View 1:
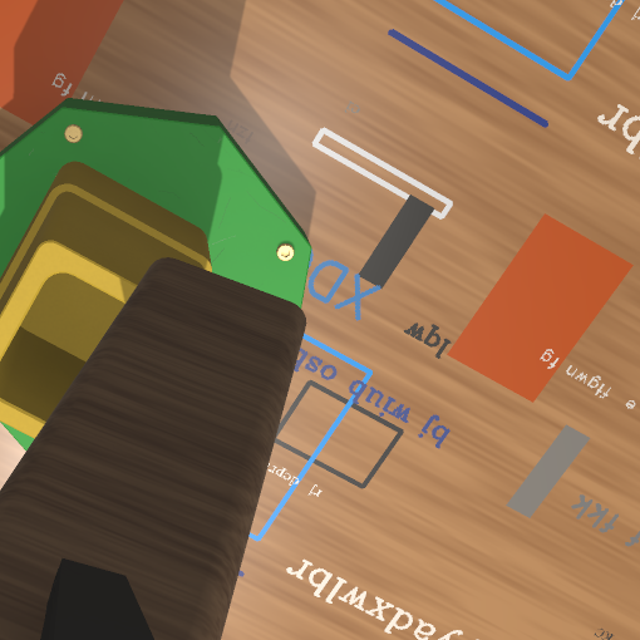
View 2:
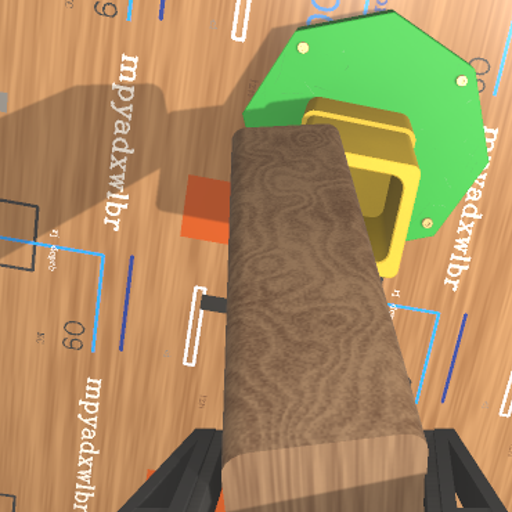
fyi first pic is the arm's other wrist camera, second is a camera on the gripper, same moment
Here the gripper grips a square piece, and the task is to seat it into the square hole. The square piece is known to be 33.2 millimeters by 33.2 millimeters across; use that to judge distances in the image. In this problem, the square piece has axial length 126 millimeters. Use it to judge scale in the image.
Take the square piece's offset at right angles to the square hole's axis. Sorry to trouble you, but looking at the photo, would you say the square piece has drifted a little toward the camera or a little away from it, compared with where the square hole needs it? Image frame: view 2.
toward
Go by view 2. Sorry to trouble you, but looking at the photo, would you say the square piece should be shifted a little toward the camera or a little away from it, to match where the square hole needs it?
away
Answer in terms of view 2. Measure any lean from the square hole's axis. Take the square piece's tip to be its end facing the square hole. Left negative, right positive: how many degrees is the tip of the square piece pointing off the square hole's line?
-9°
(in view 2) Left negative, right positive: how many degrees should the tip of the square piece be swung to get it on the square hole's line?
9°
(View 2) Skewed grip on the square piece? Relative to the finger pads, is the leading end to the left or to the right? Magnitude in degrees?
10° left
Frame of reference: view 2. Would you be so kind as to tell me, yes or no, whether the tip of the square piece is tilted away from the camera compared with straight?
No
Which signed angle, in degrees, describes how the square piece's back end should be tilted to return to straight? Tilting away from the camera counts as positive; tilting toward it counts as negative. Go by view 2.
-9°
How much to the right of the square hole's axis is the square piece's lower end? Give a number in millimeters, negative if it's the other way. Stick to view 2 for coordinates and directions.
-22
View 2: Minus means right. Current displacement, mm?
22 mm
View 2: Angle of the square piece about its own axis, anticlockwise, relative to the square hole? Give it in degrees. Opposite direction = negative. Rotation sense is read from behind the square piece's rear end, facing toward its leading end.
12
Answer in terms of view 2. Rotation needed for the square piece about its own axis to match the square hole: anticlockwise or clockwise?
Clockwise
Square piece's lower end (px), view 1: (207, 351)
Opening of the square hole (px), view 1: (84, 364)
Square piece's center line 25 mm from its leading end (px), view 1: (182, 406)
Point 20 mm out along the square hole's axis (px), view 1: (79, 398)
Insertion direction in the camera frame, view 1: [0.02, -0.32, 0.95]
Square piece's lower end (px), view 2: (288, 173)
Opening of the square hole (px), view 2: (349, 213)
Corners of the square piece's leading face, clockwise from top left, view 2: (230, 128), (339, 122), (340, 215), (238, 222)
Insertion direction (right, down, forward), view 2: [-0.04, -0.29, 0.96]
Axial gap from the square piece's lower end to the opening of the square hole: 22 mm
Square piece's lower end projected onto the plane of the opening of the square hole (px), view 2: (293, 155)
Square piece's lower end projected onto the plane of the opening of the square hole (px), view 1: (203, 316)
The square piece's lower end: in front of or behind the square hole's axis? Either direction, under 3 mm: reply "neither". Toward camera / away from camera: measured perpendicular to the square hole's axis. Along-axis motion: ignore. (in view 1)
In front
